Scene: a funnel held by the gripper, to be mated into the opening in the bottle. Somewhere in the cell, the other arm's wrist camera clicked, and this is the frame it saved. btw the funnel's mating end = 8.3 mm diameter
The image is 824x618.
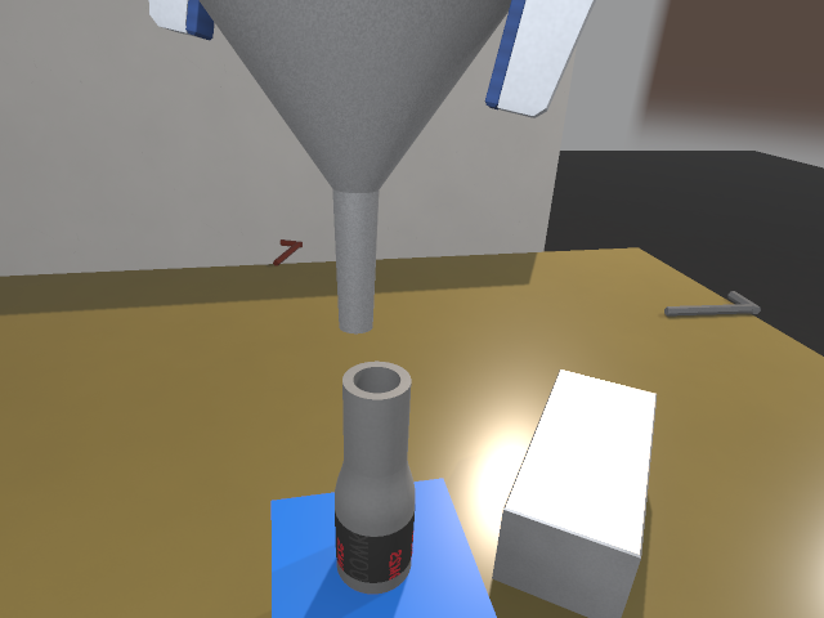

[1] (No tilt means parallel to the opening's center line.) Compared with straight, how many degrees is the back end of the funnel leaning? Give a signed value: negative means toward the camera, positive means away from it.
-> +4°
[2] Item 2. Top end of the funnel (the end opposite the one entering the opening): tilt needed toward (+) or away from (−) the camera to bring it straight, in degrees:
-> 4°
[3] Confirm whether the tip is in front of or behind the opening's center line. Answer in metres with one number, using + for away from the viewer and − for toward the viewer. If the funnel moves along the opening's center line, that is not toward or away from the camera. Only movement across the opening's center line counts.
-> 0.0026
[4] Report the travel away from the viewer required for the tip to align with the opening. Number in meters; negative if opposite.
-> -0.0026
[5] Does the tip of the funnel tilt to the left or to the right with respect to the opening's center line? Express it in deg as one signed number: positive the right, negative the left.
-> 0
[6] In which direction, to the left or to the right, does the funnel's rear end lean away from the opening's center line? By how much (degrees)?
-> 0 degrees
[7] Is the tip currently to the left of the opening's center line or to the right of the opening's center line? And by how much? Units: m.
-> 0.0043 m left
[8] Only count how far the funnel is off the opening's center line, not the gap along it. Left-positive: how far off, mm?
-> 4.3 mm
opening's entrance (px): [377, 379]
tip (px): [356, 326]
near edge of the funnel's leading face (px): [355, 333]
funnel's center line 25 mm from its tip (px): [355, 200]
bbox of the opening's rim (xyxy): [353, 366, 400, 393]
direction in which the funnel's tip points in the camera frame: [-0.04, 0.92, 0.40]
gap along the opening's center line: 0.0107 m
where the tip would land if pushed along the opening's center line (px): [356, 372]
